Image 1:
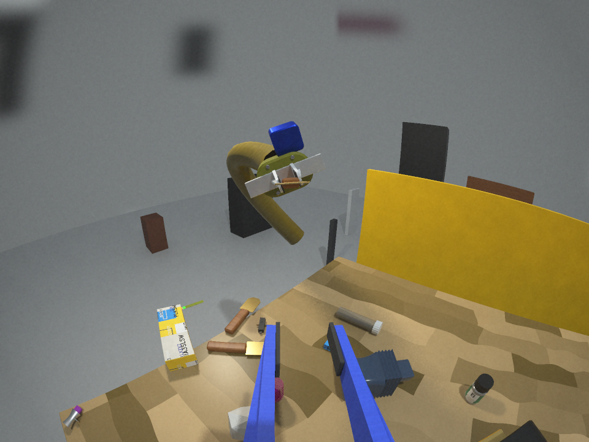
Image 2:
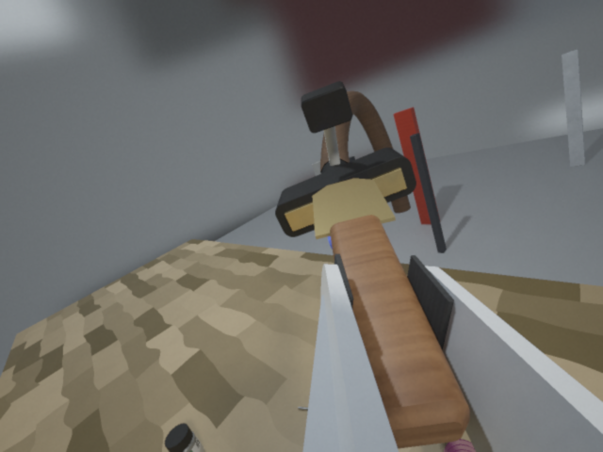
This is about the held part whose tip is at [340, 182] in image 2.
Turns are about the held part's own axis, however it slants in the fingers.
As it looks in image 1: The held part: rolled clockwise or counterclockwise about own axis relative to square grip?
clockwise
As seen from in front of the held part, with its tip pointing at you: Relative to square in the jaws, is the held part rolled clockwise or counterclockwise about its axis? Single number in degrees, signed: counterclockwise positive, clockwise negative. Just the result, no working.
-17.6
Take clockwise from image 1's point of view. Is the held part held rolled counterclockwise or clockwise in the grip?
clockwise
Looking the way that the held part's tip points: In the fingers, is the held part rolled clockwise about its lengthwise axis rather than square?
no
